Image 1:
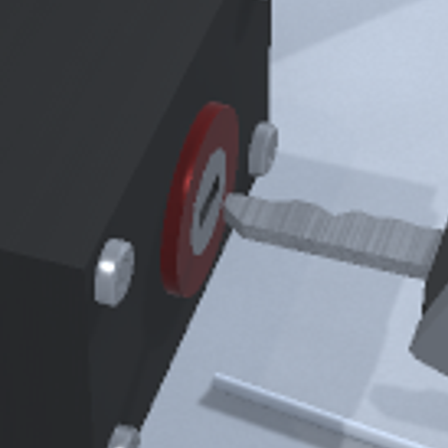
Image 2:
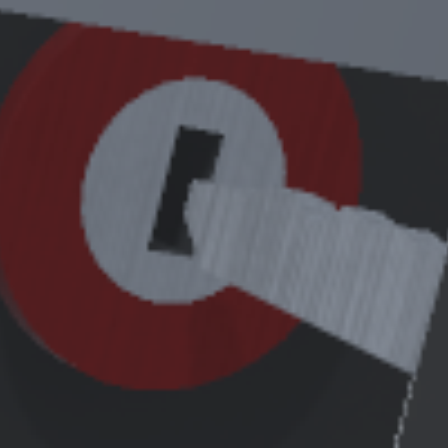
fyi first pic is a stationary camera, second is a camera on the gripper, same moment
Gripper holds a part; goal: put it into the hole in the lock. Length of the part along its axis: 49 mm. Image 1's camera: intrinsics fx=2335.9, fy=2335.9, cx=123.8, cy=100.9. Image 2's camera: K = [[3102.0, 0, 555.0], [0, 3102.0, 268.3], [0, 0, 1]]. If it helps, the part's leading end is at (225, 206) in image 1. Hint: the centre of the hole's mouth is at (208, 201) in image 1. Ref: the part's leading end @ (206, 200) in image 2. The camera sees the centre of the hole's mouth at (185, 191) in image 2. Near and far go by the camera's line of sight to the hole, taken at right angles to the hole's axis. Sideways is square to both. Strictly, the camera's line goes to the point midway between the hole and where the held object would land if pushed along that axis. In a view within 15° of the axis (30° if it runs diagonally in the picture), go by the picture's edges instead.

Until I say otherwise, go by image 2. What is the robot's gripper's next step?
It's lined up and straight, so push it straight in.
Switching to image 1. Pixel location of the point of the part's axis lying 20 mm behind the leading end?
(400, 246)
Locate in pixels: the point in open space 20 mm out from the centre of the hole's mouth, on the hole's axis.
(382, 241)
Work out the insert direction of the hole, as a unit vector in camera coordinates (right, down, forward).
[-0.94, -0.21, 0.27]
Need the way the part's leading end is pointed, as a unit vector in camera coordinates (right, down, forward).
[-0.94, -0.21, 0.27]
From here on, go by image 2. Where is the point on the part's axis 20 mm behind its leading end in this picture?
(410, 295)
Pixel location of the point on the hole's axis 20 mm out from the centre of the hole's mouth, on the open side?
(386, 284)
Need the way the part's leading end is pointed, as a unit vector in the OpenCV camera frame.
[-0.57, -0.24, 0.78]
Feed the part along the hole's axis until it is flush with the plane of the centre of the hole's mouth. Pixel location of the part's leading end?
(187, 191)
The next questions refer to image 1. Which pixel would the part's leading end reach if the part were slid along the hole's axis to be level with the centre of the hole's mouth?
(208, 202)
